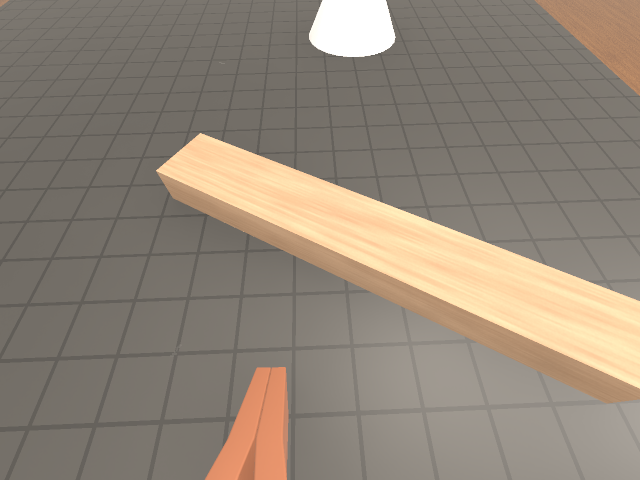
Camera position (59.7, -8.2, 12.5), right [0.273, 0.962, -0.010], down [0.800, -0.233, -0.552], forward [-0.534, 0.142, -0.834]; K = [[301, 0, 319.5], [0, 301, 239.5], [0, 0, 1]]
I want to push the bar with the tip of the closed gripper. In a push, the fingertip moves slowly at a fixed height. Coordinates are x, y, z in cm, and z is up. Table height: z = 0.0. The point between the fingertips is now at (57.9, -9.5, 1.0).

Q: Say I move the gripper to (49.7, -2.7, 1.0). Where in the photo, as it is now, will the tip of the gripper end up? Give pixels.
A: (370, 183)

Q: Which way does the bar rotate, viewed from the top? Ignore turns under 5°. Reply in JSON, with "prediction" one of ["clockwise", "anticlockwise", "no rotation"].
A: {"prediction": "clockwise"}

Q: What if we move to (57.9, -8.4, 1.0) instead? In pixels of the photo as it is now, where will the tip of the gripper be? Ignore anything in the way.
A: (304, 382)

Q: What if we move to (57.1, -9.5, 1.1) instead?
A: (267, 366)
